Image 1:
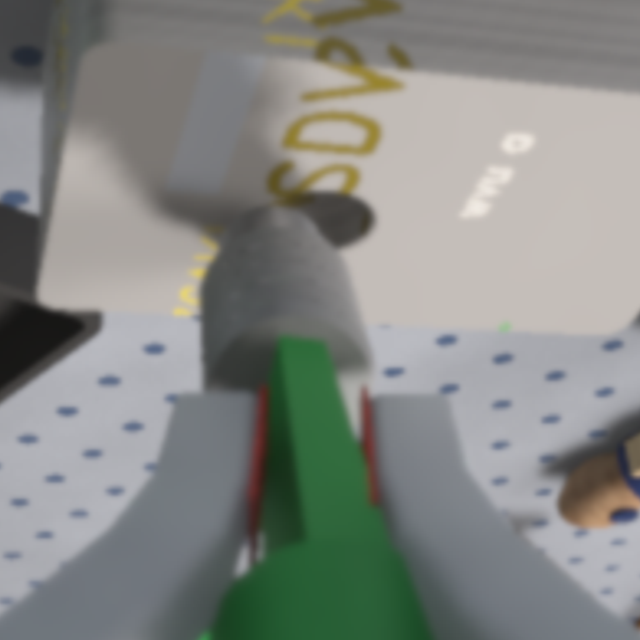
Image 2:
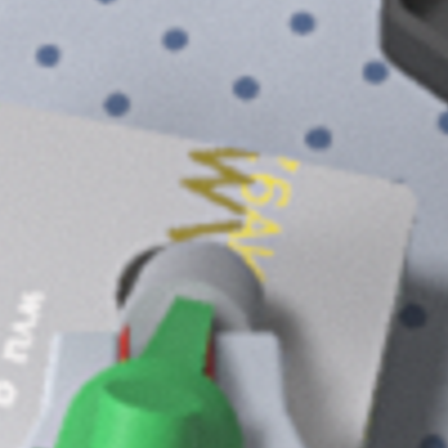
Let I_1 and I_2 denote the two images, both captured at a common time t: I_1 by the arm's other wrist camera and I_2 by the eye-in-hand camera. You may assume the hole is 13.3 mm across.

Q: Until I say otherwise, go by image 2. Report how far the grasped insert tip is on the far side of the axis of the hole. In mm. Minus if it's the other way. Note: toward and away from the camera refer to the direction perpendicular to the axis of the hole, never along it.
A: -1.2
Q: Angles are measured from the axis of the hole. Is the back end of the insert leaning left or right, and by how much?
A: Left, 8°
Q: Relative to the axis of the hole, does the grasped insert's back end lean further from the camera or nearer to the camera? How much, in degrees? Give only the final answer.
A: Nearer, 33°
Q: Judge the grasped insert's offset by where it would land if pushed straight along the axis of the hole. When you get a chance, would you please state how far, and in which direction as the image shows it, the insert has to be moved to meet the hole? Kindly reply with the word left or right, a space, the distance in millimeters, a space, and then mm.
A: left 4.9 mm
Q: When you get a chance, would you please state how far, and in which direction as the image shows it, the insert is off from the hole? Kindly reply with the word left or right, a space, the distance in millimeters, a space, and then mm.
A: right 4.9 mm
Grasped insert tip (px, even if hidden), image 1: (270, 253)
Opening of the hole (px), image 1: (314, 225)
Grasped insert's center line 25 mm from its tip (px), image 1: (287, 365)
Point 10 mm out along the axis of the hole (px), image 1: (322, 304)
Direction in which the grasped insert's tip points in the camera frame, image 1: [-0.11, -0.39, 0.91]
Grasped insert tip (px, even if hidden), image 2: (206, 283)
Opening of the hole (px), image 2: (168, 292)
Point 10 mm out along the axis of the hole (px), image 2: (161, 263)
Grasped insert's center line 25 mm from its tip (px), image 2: (188, 335)
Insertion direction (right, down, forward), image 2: [0.08, 0.32, 0.94]
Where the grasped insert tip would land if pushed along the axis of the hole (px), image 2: (207, 292)
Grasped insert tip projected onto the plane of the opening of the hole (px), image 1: (268, 227)
